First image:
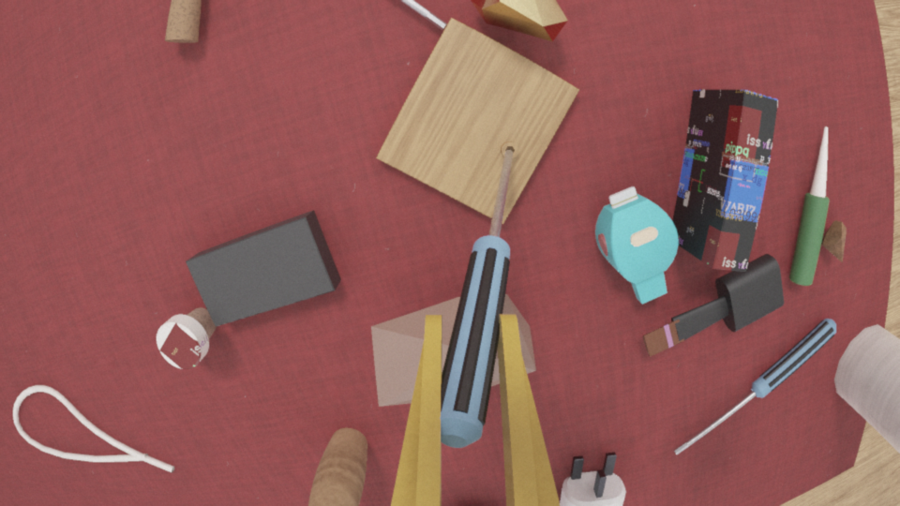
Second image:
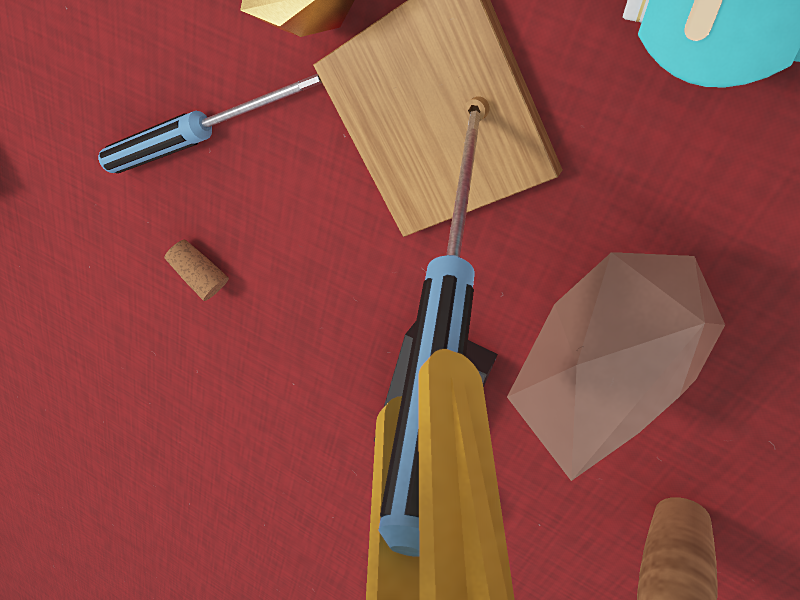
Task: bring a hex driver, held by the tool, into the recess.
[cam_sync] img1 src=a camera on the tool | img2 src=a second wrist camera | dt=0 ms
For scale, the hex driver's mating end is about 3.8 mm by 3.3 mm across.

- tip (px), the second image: [474, 114]
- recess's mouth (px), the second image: [474, 111]
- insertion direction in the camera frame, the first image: [-0.01, -0.30, 0.95]
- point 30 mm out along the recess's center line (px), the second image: [441, 133]
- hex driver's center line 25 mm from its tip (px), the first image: [504, 181]
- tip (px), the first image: [509, 152]
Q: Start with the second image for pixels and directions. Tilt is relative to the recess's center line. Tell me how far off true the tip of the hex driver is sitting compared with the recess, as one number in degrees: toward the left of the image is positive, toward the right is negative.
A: 14°
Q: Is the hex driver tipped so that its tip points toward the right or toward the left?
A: Its tip points toward the left.
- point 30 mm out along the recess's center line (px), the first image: [519, 157]
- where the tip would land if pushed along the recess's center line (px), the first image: [508, 152]
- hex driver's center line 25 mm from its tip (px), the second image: [467, 162]
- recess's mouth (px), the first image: [509, 150]
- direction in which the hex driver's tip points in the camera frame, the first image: [0.19, -0.64, 0.74]
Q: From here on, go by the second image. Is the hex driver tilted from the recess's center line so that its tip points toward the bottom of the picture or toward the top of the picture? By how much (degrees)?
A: 22° up
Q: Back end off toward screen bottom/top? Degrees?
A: Toward screen bottom, 22°
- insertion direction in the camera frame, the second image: [0.43, -0.47, 0.77]
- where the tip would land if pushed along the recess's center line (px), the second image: [475, 114]
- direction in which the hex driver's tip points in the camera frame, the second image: [0.17, -0.79, 0.59]
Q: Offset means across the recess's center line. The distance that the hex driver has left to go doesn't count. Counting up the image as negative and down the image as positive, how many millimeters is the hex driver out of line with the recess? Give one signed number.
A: +1.0 mm
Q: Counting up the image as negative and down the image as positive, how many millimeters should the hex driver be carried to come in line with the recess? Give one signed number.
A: -1.0 mm
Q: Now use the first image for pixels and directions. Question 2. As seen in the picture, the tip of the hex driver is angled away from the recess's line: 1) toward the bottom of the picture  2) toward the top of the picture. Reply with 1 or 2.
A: 2
